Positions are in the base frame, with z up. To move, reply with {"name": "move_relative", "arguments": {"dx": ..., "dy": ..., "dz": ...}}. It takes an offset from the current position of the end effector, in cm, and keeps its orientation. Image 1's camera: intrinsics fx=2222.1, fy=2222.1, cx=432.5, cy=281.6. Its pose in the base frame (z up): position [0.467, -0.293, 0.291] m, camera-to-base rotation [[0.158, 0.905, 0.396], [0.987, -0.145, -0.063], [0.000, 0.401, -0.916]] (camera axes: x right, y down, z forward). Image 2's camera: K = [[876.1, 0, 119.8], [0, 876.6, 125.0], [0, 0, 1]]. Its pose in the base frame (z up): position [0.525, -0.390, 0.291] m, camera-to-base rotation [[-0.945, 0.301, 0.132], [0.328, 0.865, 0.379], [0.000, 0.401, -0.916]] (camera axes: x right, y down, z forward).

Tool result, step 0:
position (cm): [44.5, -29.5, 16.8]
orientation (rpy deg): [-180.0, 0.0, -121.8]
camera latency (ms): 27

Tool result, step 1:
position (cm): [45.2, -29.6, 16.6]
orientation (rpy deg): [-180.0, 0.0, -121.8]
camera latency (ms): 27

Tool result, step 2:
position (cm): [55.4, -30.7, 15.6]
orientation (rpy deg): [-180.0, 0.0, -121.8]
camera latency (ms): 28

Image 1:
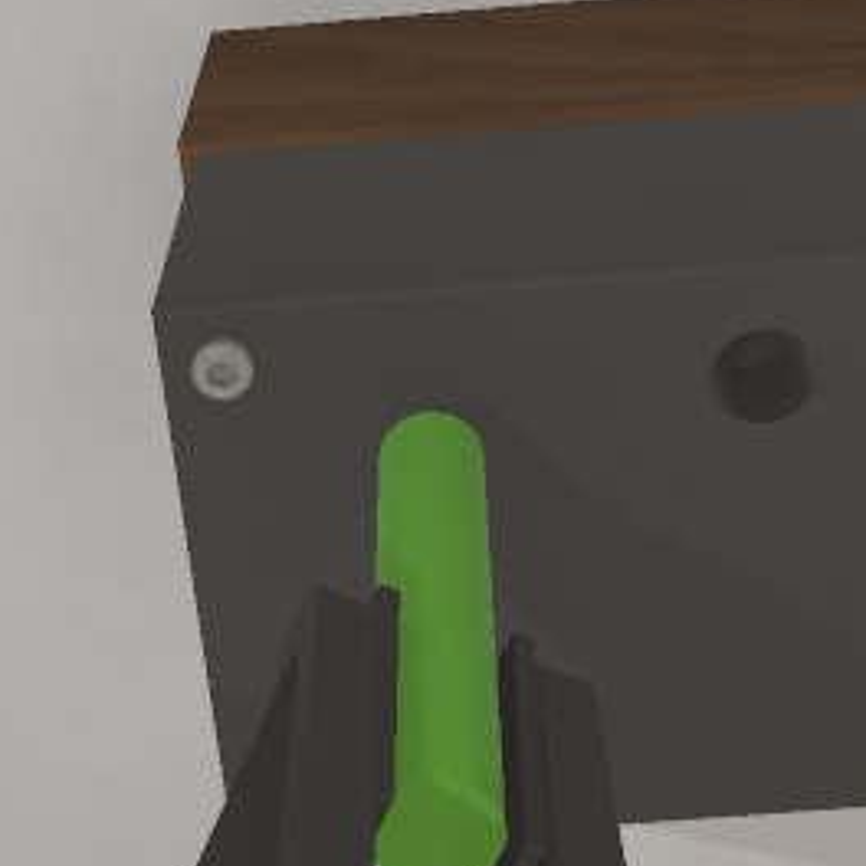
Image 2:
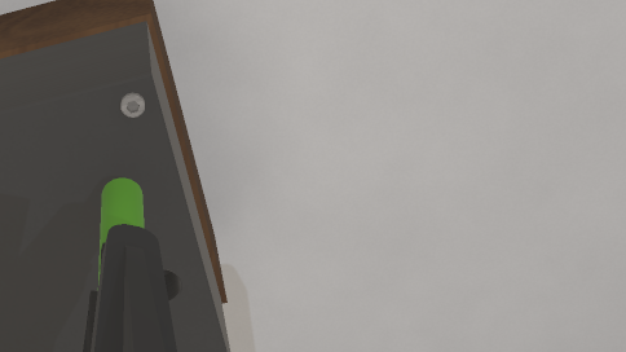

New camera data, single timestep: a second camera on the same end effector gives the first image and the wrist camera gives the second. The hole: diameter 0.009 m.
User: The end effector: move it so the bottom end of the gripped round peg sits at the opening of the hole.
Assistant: {"name": "move_relative", "arguments": {"dx": 0.0, "dy": 2.9, "dz": -0.6}}

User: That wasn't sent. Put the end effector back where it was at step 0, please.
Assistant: {"name": "move_relative", "arguments": {"dx": -10.9, "dy": 1.2, "dz": 1.2}}
